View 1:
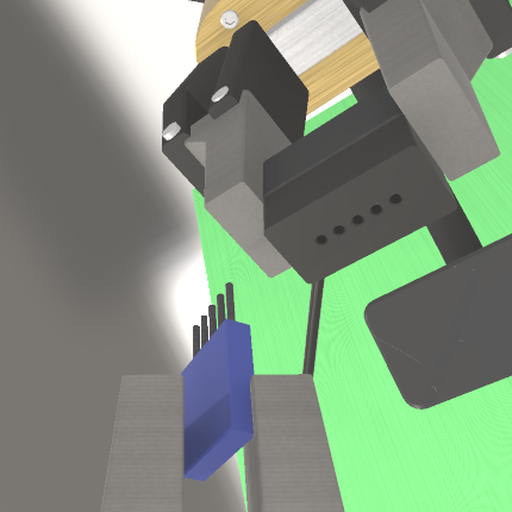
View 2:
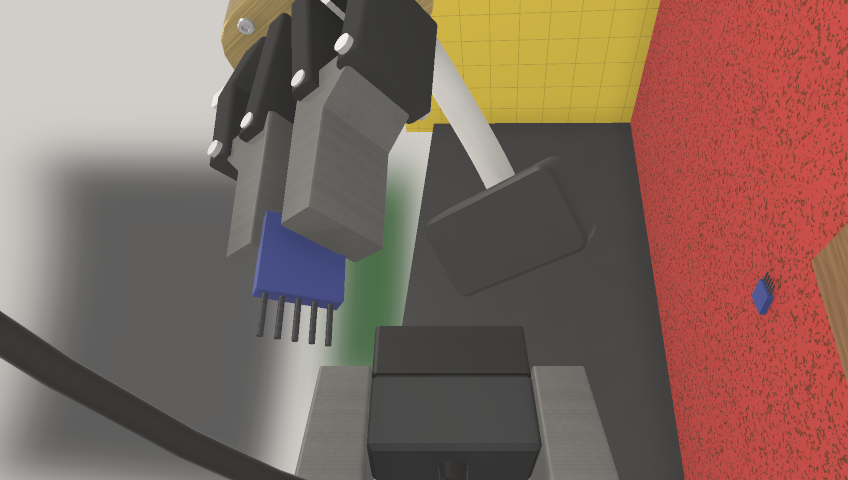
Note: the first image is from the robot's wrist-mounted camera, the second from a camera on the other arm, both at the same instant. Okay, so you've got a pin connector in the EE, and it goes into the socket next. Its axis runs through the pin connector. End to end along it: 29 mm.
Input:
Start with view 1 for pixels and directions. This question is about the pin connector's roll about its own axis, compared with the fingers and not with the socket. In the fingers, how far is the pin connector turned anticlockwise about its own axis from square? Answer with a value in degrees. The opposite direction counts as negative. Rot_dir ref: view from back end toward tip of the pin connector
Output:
-24
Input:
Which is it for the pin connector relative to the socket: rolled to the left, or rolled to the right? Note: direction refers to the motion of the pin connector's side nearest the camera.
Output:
Left
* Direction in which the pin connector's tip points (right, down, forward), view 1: [-0.01, -0.72, 0.70]
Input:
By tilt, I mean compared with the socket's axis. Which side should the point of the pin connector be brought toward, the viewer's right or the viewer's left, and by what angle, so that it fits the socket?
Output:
The viewer's right, 4°
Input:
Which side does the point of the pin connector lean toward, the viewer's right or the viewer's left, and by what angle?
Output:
The viewer's left, 4°
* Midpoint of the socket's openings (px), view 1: (357, 220)
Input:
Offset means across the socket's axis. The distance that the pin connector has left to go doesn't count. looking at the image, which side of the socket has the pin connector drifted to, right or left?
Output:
left
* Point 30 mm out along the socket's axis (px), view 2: (444, 240)
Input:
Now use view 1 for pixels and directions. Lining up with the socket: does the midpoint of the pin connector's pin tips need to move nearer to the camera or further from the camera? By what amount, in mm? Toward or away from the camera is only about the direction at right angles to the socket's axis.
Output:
17 mm nearer
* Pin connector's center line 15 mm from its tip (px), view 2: (300, 275)
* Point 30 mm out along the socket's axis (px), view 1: (386, 355)
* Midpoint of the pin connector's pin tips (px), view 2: (294, 340)
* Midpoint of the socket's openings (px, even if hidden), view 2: (448, 347)
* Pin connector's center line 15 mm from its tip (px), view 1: (214, 378)
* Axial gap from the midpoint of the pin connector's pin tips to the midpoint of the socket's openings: 1 mm
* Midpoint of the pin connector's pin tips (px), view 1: (212, 306)
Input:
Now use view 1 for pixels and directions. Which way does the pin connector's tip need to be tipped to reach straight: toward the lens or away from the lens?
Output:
Away from the lens, by 11°.
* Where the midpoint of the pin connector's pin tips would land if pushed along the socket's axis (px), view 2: (293, 345)
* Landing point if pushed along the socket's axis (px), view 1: (212, 302)
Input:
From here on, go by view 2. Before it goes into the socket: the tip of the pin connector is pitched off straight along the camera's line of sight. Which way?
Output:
Away from the lens
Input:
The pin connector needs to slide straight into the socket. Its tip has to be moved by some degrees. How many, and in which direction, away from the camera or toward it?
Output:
11 degrees, toward the camera.
